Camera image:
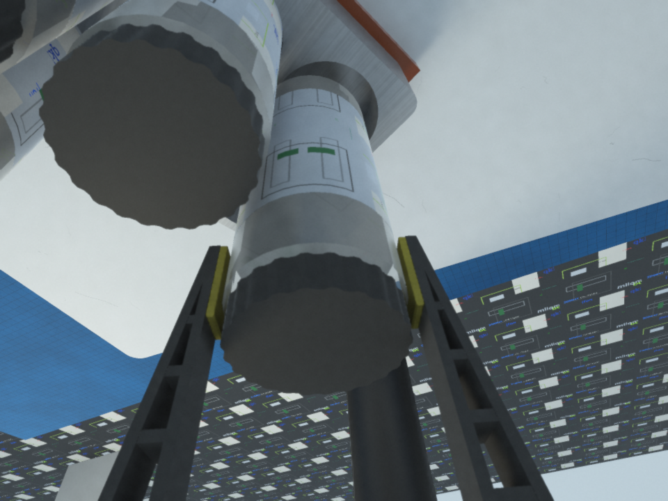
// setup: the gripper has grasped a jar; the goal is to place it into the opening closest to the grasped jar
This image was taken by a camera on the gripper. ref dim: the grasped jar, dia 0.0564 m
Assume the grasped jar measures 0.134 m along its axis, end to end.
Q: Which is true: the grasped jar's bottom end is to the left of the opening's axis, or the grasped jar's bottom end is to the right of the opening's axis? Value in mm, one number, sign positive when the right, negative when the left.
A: -8.1
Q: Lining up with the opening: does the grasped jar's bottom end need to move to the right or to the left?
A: right
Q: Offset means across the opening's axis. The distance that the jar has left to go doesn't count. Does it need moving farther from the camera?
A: No.
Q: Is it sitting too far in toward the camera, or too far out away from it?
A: Too far out away from it
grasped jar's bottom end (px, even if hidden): (310, 128)
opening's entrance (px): (324, 117)
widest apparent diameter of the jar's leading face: 99 px
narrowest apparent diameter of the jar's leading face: 92 px
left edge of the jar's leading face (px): (260, 131)
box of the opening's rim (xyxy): [270, 61, 377, 164]
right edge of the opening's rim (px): (378, 114)
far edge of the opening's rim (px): (327, 164)
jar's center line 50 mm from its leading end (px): (312, 181)
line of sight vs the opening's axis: 25 degrees
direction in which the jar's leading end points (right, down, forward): [-0.05, -0.68, 0.73]
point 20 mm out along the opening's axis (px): (326, 135)
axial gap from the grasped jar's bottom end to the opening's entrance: 5.7 mm
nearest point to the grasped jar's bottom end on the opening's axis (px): (325, 122)
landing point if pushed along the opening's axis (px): (310, 123)
